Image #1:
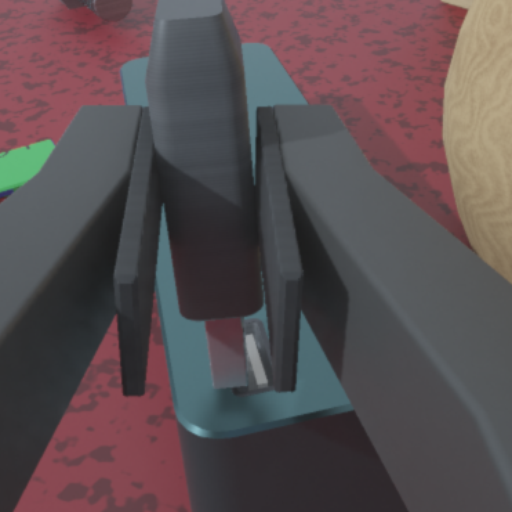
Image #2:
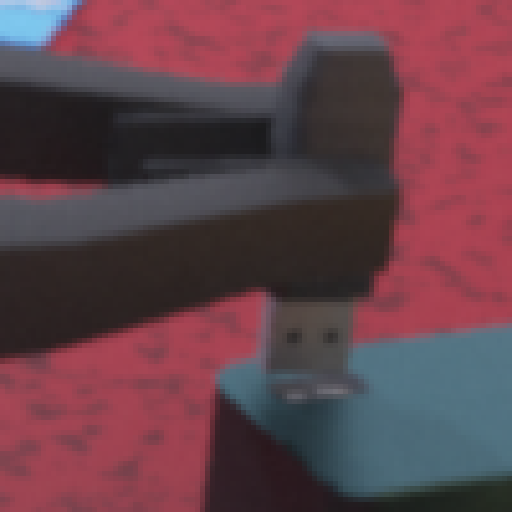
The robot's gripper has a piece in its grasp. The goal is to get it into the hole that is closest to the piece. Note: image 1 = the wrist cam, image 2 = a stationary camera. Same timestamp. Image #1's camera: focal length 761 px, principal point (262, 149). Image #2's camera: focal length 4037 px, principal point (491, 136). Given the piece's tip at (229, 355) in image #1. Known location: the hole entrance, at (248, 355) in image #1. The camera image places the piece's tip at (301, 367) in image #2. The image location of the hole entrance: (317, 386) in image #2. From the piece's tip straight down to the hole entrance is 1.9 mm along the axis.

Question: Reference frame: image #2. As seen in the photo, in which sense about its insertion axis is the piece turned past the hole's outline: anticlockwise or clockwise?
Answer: clockwise
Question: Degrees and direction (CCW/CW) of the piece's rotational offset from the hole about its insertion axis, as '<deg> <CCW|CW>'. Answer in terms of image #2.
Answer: 9 CW
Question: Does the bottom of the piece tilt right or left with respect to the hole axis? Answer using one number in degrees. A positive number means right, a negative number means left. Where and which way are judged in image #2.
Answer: -1
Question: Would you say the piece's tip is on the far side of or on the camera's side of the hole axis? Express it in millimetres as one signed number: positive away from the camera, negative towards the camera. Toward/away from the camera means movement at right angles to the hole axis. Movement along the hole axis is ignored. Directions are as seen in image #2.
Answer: 1.5
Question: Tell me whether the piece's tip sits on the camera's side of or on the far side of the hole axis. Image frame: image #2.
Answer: far side
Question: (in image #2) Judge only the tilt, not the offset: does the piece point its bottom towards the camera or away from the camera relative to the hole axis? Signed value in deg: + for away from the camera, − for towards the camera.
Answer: -1
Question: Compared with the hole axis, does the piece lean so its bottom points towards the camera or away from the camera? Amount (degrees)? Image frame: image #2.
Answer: towards, 1°
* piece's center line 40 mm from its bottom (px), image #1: (197, 73)
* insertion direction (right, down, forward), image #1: [0.07, 0.88, 0.47]
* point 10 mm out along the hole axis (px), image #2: (326, 320)
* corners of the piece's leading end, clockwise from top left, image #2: (254, 361), (336, 358), (348, 373), (265, 376)
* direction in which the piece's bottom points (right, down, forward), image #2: [-0.15, 0.92, 0.36]
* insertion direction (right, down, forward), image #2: [-0.13, 0.92, 0.37]
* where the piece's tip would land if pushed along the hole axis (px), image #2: (299, 380)
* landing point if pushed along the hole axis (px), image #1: (231, 366)
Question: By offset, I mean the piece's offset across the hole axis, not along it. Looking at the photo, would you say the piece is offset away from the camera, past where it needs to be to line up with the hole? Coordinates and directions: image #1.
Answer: No
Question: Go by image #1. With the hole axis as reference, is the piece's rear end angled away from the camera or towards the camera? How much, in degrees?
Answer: away, 1°
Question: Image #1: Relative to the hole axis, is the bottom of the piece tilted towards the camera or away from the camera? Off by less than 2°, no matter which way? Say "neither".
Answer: neither
